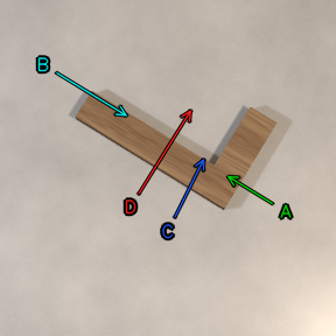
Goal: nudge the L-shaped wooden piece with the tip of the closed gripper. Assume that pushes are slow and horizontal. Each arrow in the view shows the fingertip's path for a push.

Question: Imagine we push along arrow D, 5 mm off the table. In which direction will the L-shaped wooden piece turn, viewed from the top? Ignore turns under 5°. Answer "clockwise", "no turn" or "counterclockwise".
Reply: clockwise
